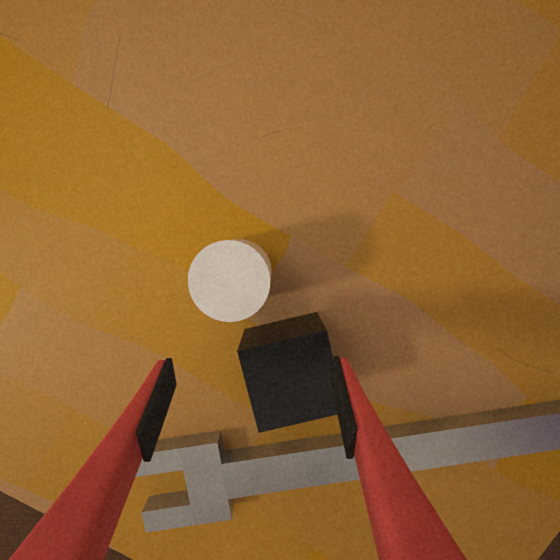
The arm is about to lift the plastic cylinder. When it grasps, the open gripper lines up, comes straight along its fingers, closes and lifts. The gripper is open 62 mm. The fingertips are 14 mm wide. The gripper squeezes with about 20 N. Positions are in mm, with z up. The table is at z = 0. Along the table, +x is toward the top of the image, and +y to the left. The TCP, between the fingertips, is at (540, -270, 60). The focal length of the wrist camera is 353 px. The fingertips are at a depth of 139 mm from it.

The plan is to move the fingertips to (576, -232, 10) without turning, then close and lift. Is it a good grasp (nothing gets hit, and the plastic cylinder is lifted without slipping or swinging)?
No.

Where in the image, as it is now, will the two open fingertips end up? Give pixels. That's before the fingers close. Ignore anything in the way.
(126, 268) and (245, 267)

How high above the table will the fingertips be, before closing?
10 mm

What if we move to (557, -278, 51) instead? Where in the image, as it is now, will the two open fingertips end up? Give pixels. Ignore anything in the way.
(199, 322) and (348, 321)

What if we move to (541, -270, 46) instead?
(184, 356) and (326, 355)

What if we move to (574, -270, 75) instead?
(159, 292) and (340, 290)

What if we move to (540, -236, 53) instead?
(97, 364) and (247, 362)
